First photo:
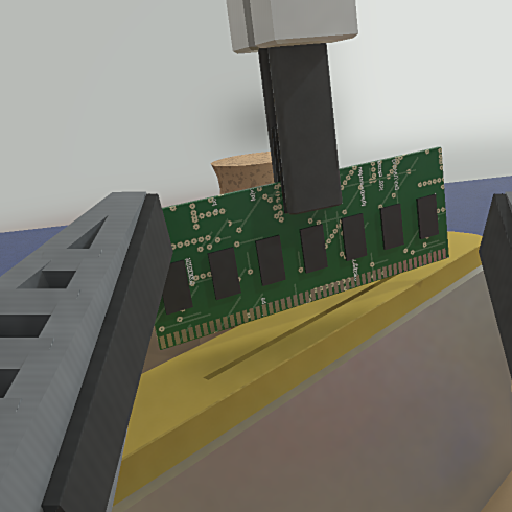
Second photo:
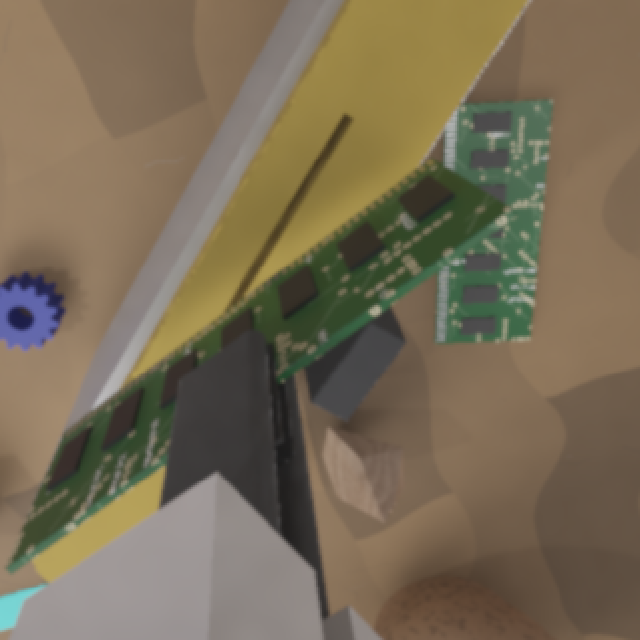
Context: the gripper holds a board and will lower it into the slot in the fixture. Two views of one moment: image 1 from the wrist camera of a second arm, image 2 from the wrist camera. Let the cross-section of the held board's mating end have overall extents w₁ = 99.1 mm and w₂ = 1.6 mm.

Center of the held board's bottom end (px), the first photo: (320, 298)
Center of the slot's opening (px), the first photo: (331, 309)
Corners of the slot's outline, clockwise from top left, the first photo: (208, 374), (411, 263), (416, 264), (214, 376)
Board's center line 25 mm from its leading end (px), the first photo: (309, 221)
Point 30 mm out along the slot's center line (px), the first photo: (321, 218)
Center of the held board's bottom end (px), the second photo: (239, 304)
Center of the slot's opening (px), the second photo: (229, 311)
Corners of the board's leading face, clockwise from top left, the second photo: (73, 423), (420, 165), (425, 171), (78, 428)
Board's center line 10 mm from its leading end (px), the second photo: (239, 325)
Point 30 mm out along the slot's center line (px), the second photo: (226, 388)
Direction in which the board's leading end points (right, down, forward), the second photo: [0.00, -0.26, 0.97]
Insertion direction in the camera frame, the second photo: [0.01, -0.30, 0.95]
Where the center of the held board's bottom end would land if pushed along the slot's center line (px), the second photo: (239, 293)
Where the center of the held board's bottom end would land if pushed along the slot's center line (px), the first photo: (321, 315)
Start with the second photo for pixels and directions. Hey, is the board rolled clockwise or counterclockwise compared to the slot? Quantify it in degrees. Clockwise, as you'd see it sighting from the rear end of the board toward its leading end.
Clockwise, 22°
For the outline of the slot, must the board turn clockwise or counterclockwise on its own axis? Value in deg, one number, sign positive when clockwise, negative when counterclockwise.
-22
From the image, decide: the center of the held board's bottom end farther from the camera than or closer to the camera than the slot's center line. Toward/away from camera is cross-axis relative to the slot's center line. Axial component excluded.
Closer
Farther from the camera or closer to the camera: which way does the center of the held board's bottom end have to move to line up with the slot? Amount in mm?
Farther, 4 mm
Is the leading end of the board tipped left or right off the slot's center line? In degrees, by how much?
0°
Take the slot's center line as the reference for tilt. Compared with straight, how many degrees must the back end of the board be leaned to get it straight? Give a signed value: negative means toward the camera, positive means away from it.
+3°
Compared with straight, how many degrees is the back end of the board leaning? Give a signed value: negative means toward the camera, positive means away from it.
-3°
